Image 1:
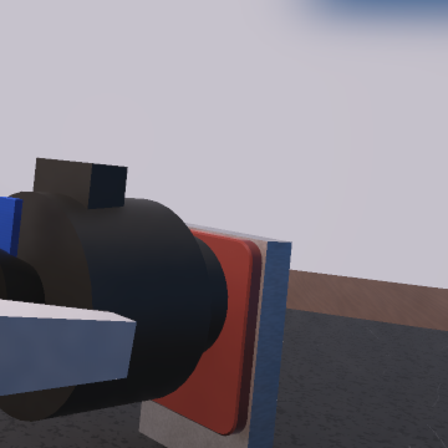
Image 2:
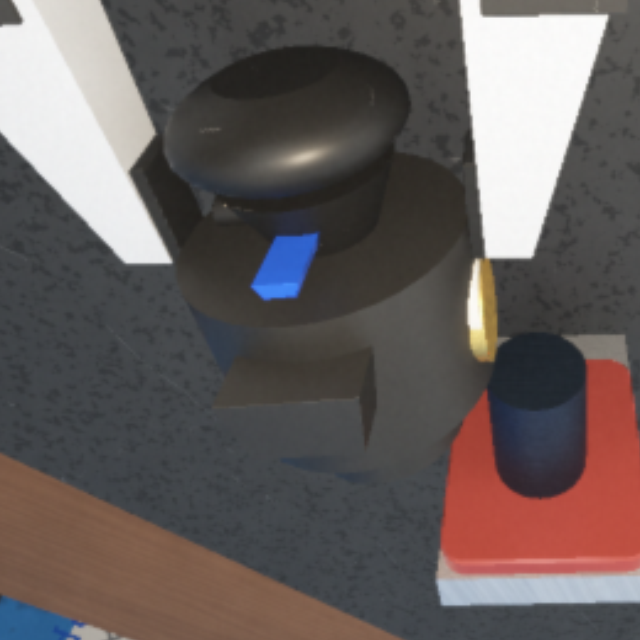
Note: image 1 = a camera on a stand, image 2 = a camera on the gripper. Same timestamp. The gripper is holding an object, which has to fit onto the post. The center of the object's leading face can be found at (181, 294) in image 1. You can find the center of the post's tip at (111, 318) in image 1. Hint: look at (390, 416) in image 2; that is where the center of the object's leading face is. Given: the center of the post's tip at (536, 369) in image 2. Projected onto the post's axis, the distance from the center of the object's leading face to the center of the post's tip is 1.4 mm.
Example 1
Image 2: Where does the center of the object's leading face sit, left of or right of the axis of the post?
left
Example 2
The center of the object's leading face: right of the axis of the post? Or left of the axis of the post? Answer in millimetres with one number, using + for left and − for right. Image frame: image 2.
30
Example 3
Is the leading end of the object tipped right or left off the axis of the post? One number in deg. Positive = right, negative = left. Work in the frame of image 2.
4
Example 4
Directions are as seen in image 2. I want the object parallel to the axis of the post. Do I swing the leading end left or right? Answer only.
left
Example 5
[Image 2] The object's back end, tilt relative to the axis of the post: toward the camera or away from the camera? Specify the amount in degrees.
1° away
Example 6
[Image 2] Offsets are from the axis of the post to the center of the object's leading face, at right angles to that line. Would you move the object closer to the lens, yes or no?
No
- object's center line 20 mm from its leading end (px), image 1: (119, 297)
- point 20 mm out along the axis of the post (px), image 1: (49, 322)
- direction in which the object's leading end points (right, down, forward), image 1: [0.76, 0.10, 0.65]
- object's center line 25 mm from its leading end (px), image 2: (359, 323)
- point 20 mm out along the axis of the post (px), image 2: (532, 297)
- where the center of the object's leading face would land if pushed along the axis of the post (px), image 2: (392, 421)
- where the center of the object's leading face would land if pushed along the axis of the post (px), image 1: (185, 294)
